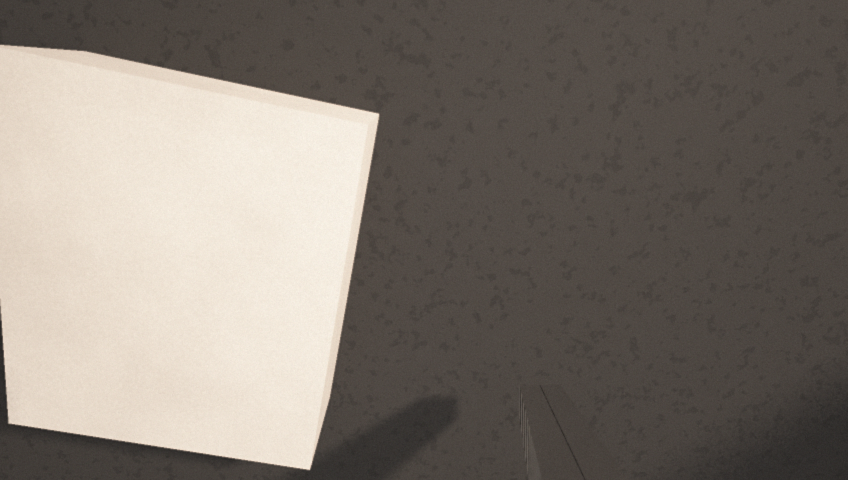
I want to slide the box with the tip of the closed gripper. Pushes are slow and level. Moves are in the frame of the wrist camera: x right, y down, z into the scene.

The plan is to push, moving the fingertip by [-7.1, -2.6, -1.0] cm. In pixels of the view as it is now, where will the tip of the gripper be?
[252, 301]

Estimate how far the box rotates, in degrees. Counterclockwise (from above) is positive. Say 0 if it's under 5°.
0
